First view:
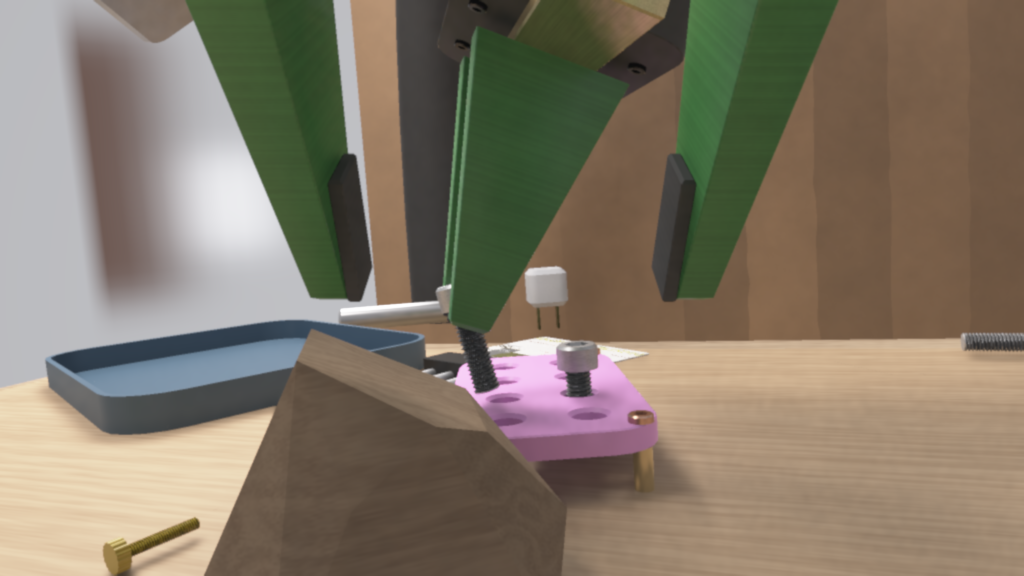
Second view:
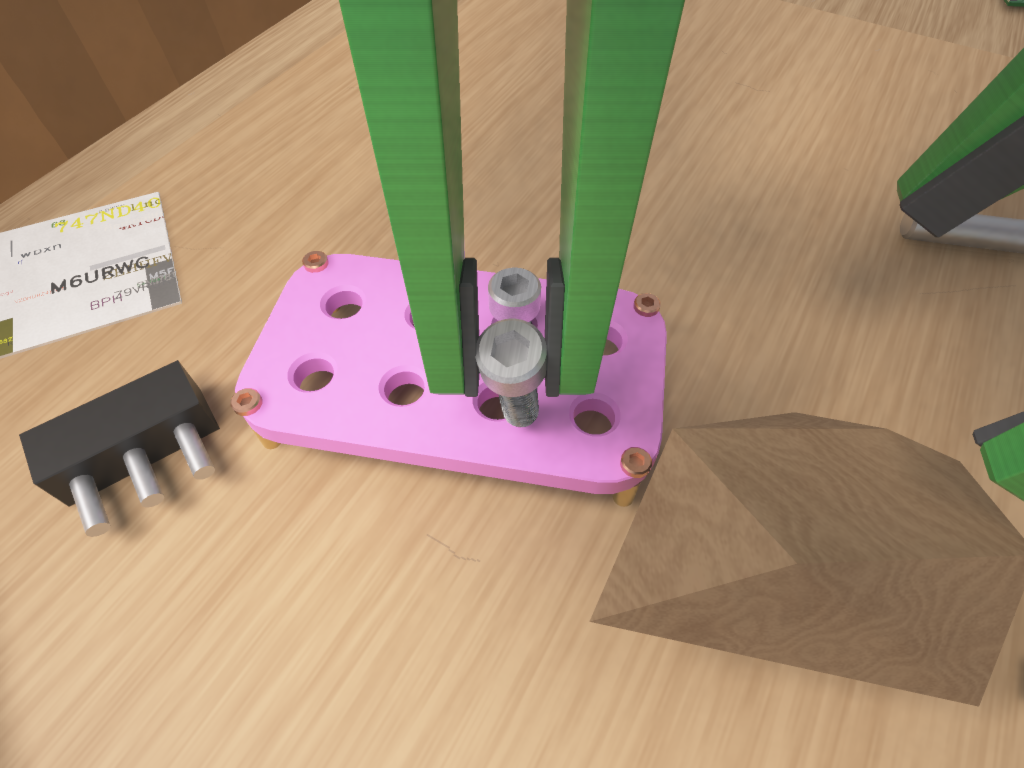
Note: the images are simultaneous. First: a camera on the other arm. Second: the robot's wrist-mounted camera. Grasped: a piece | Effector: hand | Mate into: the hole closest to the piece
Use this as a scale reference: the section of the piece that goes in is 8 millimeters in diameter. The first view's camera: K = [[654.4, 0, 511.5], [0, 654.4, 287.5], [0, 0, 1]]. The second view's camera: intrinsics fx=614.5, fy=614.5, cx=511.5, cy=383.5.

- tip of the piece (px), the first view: (487, 389)
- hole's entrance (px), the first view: (504, 397)
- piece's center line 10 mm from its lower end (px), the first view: (477, 357)
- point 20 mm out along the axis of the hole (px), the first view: (500, 331)
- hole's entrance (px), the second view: (497, 399)
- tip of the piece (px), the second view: (521, 411)
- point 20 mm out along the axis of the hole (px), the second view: (495, 346)
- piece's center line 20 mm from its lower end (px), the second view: (515, 375)
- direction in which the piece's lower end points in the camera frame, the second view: [0.07, 0.37, 0.92]
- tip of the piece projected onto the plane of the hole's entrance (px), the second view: (521, 421)
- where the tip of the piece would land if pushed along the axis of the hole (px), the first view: (488, 404)

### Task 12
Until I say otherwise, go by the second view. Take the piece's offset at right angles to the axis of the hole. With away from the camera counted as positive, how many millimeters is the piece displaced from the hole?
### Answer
-6 mm

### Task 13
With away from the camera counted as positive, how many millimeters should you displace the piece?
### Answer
6 mm

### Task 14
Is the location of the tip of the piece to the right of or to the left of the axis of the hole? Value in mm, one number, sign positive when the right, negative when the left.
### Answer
5

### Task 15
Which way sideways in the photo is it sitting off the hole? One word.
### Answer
right

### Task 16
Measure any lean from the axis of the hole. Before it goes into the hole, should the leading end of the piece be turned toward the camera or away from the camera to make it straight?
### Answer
toward

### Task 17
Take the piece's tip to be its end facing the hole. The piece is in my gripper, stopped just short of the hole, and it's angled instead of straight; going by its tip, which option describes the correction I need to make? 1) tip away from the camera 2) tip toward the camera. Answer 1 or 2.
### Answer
2

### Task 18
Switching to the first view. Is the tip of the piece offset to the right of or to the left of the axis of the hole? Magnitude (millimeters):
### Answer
5 mm left

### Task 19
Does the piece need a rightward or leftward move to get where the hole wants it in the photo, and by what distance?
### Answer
Rightward, 5 mm
